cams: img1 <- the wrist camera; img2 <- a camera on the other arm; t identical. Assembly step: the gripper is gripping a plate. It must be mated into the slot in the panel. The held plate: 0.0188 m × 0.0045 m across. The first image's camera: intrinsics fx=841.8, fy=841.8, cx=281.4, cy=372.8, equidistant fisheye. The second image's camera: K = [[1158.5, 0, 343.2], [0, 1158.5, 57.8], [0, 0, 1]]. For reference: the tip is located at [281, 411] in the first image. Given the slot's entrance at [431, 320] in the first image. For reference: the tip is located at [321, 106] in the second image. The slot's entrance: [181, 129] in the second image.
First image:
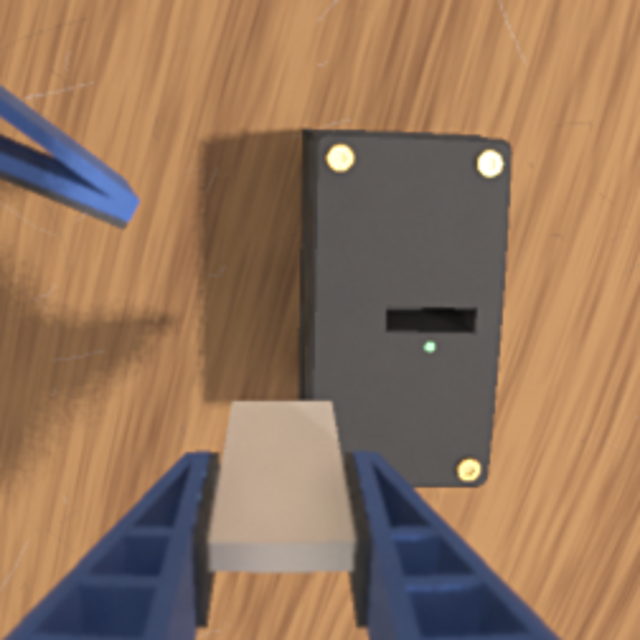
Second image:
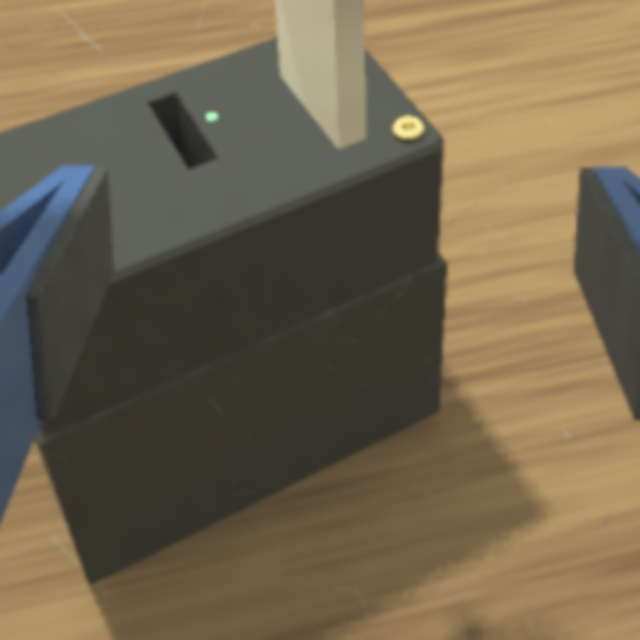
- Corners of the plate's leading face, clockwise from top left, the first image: [232, 400], [331, 400], [330, 422], [233, 422]
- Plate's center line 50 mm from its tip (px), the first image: [281, 533]
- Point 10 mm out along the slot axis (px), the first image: [439, 331]
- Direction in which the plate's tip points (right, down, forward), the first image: [0.00, -0.29, 0.96]
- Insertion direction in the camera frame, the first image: [0.00, -0.29, 0.96]
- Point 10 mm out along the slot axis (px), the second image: [175, 87]
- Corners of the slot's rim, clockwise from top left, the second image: [147, 102], [175, 92], [218, 157], [188, 168]
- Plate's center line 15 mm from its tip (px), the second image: [318, 28]
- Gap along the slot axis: 25.5 mm
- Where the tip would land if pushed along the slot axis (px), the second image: [326, 221]
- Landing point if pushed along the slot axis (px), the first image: [281, 373]
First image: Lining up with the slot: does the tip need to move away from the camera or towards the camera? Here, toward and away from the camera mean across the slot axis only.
Towards
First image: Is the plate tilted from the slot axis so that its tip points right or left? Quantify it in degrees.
0°
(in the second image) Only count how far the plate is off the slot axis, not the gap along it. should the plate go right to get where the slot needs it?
no
